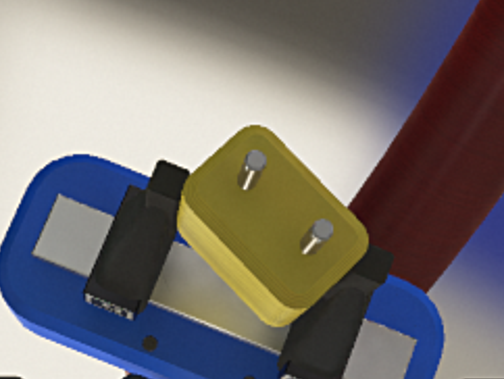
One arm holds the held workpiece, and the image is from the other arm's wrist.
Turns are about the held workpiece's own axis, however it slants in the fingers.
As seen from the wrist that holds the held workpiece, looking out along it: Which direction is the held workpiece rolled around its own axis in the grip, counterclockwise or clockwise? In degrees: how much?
25° counterclockwise
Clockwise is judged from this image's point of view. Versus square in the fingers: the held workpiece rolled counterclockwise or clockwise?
Clockwise
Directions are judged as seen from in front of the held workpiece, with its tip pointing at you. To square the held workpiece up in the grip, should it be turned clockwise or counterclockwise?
Counterclockwise
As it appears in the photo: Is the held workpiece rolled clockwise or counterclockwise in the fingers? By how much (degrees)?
25° clockwise
